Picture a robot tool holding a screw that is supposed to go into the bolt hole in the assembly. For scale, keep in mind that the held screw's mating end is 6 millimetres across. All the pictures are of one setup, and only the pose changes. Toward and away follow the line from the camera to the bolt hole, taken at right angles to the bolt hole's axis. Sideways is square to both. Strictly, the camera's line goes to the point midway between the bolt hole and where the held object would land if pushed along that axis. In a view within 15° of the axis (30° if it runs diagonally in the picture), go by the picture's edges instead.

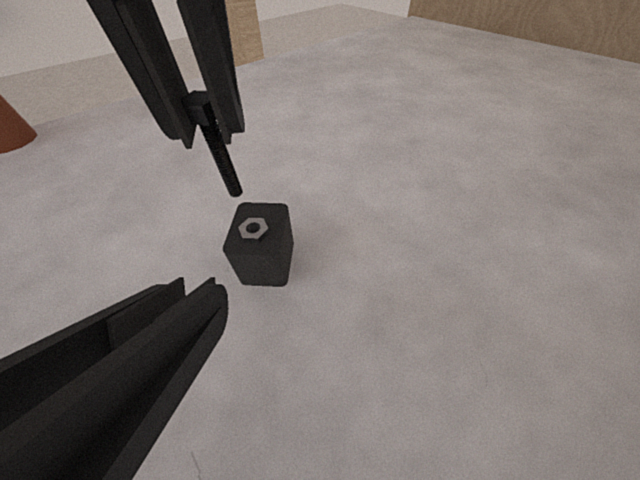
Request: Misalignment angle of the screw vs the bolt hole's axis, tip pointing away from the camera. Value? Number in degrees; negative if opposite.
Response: 6.2

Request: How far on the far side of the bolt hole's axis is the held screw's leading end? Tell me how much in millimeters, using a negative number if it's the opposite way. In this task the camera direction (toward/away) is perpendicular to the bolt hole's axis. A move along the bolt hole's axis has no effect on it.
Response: 1

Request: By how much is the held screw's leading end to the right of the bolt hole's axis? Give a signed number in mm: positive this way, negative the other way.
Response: -2
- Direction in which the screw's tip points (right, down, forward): [-0.01, 0.52, 0.85]

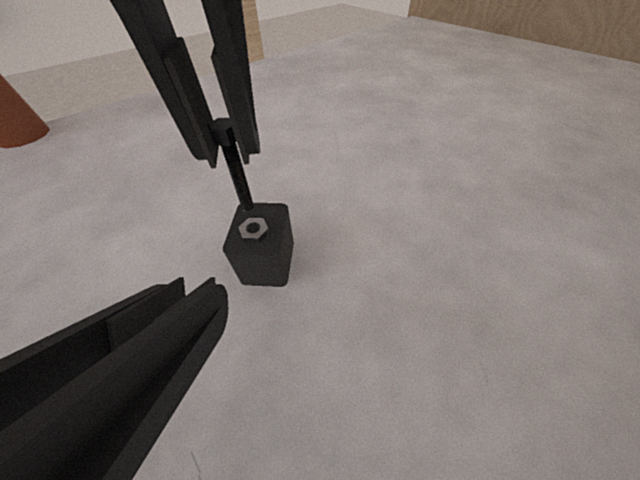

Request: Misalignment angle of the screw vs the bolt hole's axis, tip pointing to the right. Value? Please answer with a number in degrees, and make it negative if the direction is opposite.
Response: -1.0

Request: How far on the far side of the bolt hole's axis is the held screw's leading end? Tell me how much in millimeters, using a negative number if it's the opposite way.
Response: 2

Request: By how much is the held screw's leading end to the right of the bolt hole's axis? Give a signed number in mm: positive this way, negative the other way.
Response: 1
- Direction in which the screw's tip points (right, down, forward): [0.00, 0.61, 0.79]

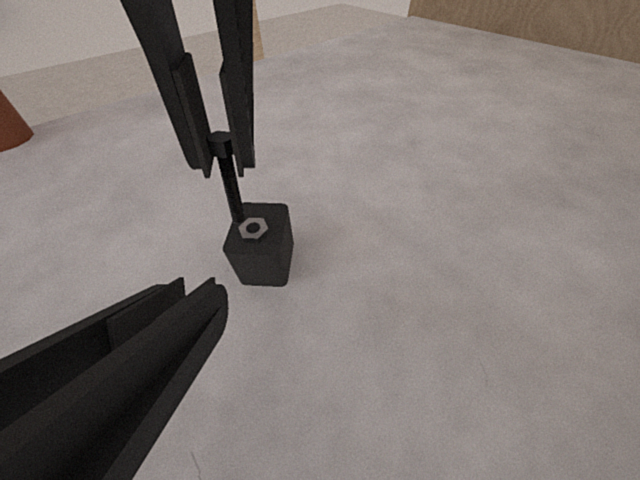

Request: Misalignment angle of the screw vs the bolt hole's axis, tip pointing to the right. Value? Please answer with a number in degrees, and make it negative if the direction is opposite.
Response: -6.6

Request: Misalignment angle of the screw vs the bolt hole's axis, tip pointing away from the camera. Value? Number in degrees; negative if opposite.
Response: -1.8

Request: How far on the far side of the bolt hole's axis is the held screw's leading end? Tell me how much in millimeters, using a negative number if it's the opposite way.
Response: 0

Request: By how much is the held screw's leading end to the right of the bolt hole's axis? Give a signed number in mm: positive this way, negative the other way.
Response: -5
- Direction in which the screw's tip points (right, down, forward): [-0.08, 0.67, 0.74]

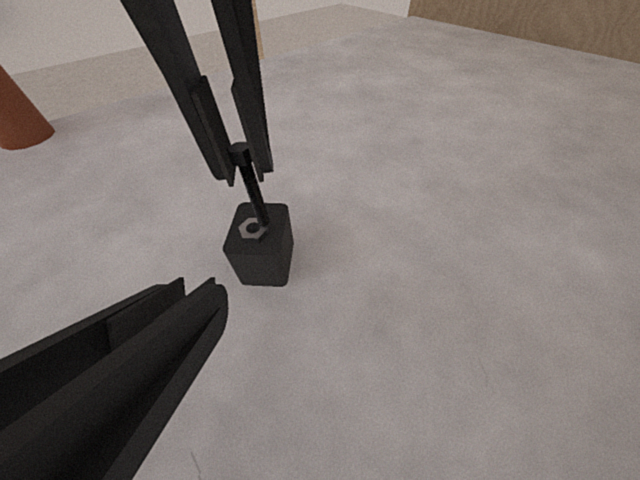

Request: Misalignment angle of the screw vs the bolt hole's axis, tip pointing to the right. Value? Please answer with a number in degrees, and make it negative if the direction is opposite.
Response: 1.7

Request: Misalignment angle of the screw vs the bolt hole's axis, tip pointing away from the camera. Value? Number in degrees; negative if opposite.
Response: -6.2

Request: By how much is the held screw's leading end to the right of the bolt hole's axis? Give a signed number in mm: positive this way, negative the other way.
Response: 6
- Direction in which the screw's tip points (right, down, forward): [0.08, 0.67, 0.73]

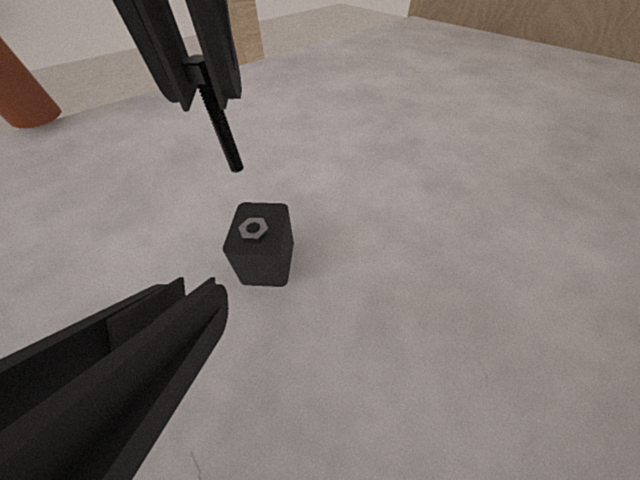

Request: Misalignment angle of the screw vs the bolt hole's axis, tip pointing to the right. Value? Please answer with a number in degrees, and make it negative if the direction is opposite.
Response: 2.1

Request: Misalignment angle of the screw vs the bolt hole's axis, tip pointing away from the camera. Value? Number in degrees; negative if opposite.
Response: -2.2

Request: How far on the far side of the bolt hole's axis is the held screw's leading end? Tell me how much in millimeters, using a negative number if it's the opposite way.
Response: 10
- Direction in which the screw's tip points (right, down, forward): [0.06, 0.62, 0.78]

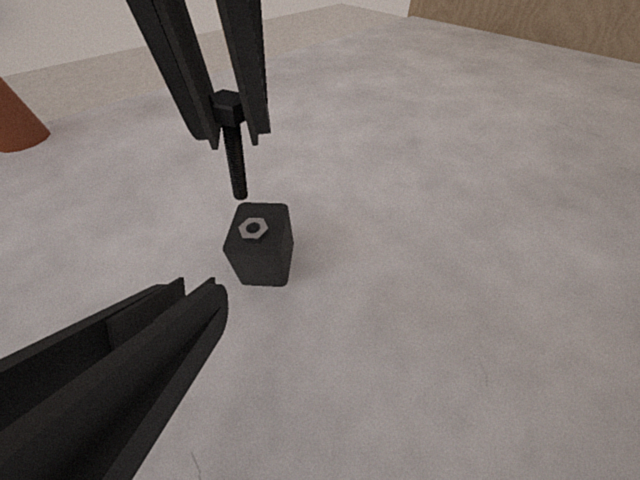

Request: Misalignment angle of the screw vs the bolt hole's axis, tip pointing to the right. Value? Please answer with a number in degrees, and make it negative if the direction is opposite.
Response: -7.7

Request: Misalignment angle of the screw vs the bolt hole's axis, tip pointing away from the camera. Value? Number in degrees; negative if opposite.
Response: 8.3

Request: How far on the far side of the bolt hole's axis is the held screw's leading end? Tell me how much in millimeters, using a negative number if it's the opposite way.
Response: -4
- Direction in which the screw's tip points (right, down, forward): [-0.17, 0.54, 0.83]

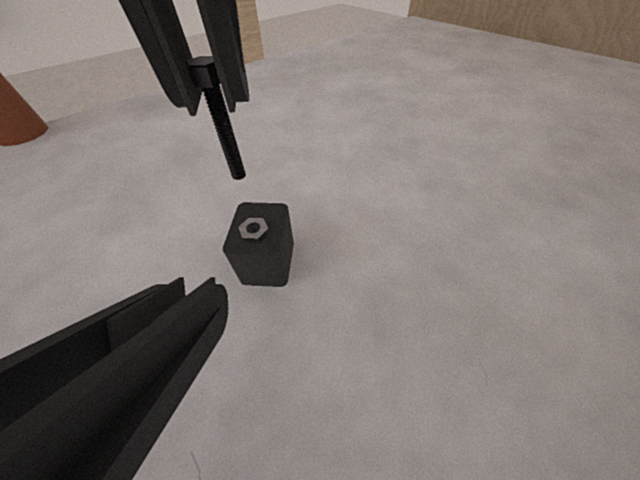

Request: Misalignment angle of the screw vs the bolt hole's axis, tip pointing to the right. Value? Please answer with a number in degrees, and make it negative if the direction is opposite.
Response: -0.7

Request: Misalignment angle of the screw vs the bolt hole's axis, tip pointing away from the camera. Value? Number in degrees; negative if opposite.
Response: -1.9

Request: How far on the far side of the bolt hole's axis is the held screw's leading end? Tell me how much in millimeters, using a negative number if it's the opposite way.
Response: 2

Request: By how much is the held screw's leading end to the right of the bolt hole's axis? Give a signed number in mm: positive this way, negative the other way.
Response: 1
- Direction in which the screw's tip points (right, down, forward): [0.02, 0.64, 0.77]

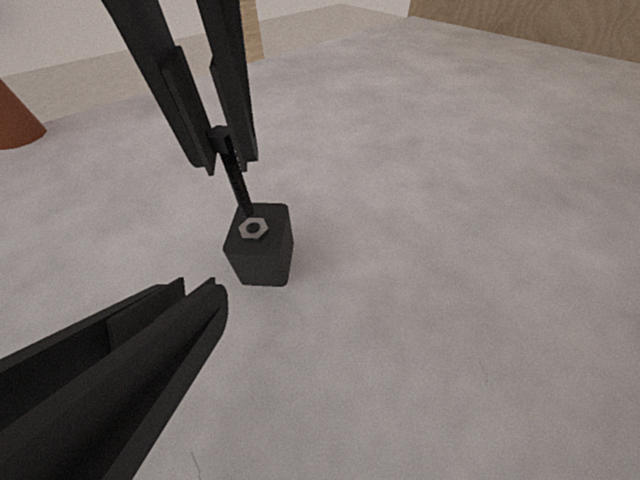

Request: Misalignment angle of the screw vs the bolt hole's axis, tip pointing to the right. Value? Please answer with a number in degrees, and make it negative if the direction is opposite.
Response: 0.0

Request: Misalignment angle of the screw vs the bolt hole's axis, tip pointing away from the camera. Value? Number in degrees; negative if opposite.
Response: 0.0

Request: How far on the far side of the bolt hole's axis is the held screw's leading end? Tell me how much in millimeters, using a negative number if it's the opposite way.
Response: 0

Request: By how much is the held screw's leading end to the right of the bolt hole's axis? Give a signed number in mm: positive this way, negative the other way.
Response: 0
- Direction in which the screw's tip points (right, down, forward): [0.01, 0.61, 0.79]
